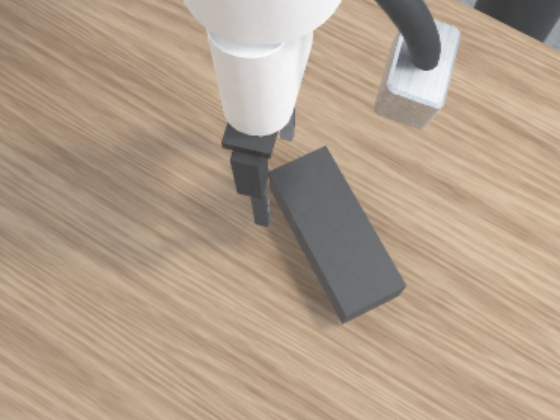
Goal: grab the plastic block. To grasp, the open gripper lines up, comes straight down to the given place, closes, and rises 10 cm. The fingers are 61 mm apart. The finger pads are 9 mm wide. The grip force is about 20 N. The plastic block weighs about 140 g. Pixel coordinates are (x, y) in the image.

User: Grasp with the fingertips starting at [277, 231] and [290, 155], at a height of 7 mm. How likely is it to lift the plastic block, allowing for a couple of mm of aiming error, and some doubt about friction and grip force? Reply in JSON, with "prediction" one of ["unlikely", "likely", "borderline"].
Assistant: {"prediction": "unlikely"}
